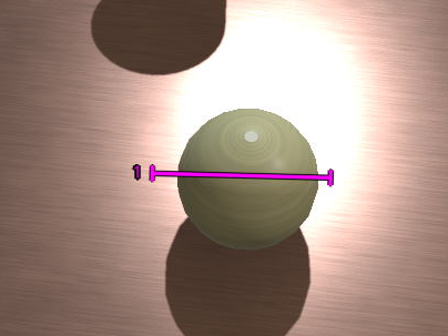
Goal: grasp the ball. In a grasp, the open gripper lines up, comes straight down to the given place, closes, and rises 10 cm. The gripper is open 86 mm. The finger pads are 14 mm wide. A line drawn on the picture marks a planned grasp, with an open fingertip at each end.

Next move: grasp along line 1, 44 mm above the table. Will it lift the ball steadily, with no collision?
Yes
